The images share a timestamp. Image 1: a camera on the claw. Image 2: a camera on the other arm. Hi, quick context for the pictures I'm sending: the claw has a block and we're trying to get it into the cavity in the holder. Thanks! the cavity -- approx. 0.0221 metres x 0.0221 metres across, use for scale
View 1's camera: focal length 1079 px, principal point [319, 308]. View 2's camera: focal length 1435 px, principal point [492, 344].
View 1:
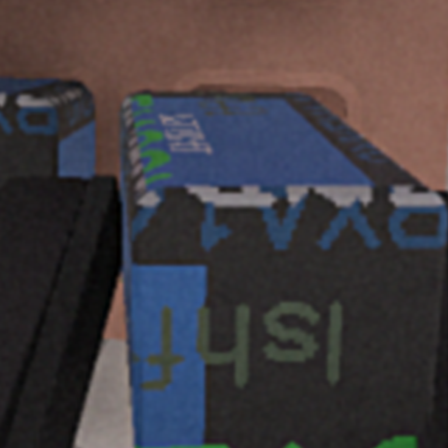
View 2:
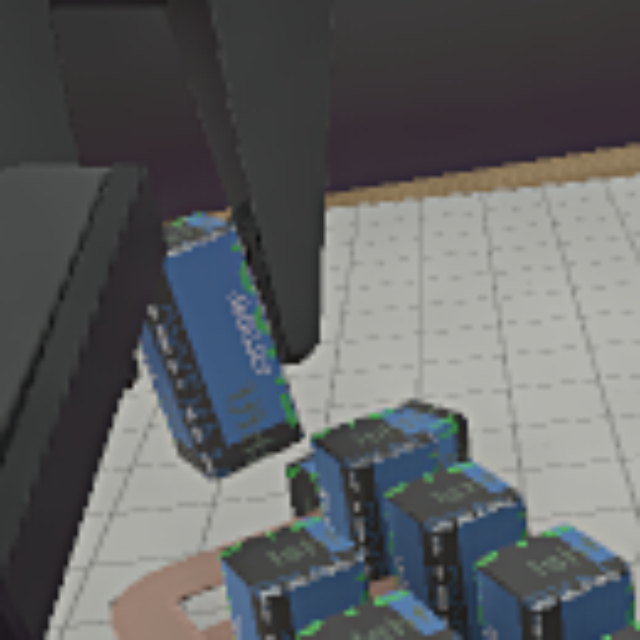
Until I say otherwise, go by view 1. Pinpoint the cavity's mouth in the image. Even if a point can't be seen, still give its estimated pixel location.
[264, 167]
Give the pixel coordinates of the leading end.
[221, 191]
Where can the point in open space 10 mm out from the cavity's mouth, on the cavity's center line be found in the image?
[266, 177]
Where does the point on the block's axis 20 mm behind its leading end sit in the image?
[244, 242]
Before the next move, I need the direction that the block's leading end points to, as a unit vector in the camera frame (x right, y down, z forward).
[-0.19, -0.33, 0.93]
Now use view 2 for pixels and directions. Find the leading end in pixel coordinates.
[242, 447]
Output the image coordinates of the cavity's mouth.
[242, 600]
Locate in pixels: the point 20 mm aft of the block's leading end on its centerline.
[210, 357]
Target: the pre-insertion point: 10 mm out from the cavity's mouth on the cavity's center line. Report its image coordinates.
[234, 558]
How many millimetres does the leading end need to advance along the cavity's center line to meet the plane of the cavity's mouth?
34.1 mm
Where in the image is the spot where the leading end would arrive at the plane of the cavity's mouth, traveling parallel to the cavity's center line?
[268, 594]
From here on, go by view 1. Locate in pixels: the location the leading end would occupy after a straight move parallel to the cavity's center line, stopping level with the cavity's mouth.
[226, 154]
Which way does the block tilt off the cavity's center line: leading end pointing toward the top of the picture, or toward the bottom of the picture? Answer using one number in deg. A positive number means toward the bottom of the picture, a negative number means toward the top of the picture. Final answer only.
-5
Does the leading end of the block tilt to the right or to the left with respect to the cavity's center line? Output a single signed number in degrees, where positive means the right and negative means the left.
-7
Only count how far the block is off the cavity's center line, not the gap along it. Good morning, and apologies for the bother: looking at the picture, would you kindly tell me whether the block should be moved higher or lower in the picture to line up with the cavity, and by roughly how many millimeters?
Lower, by 1.9 mm
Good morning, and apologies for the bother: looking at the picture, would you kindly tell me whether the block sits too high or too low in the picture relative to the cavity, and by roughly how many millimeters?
Too high, by 1.9 mm
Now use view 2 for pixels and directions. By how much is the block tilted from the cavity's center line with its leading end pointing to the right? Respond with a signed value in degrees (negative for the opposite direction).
8
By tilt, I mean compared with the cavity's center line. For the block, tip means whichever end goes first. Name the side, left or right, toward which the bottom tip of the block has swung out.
right
